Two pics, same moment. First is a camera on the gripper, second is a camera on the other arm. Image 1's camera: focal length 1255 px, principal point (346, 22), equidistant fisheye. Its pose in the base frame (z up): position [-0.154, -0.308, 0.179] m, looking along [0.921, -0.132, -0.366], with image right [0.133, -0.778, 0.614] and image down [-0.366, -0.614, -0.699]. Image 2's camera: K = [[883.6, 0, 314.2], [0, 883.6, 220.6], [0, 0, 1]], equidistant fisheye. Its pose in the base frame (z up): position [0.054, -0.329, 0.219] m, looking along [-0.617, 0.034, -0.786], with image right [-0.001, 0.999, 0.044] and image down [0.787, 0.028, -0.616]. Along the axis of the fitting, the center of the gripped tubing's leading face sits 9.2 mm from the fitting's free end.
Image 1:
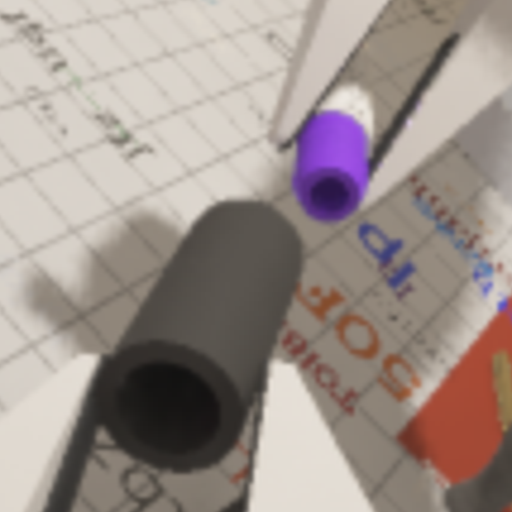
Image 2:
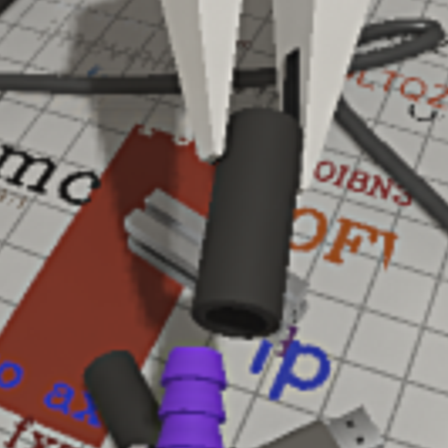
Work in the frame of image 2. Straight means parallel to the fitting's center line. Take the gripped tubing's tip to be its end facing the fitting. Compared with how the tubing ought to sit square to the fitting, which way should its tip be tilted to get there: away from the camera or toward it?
Away from the camera
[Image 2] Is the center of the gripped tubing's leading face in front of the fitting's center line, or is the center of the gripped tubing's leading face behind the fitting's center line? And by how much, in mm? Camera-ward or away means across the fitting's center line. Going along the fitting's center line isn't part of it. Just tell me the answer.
Behind, 10 mm
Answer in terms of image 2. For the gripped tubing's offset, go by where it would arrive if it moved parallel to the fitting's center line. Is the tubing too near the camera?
No
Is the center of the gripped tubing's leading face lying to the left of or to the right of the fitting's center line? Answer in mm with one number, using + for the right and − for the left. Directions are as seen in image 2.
6
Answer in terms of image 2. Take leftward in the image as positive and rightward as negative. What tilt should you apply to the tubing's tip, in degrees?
-5°
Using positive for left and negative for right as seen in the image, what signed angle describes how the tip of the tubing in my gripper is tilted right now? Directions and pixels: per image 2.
5°
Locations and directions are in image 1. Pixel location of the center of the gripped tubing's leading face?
(245, 253)
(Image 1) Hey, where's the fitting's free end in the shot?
(329, 195)
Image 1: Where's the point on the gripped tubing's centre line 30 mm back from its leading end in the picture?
(189, 366)
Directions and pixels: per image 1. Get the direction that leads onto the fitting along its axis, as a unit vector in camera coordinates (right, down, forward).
[0.01, -0.22, 0.98]
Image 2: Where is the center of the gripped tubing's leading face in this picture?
(235, 321)
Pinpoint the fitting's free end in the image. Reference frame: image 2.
(195, 354)
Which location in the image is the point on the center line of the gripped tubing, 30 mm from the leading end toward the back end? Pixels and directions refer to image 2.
(257, 171)
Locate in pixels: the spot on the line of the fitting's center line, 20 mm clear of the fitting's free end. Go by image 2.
(203, 234)
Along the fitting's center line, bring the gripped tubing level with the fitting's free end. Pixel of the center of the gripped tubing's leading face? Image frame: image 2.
(233, 374)
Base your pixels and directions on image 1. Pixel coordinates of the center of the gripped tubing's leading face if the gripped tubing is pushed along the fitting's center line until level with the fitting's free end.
(251, 226)
